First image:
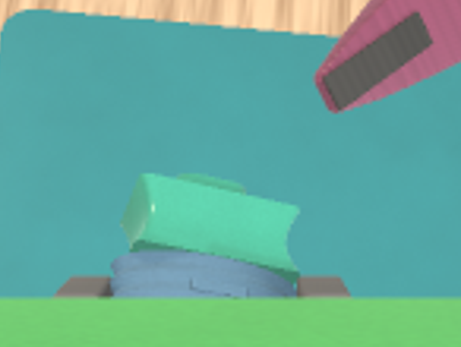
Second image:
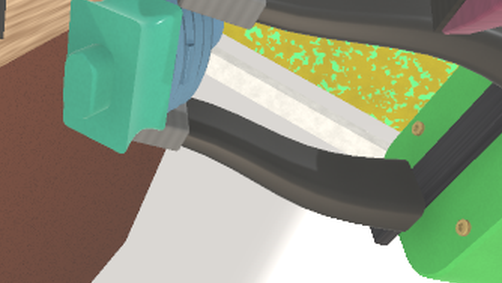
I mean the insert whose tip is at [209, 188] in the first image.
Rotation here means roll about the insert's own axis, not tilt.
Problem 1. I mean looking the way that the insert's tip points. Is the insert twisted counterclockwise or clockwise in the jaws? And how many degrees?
19° clockwise
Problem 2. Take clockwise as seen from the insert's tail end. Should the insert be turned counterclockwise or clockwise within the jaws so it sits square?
counterclockwise
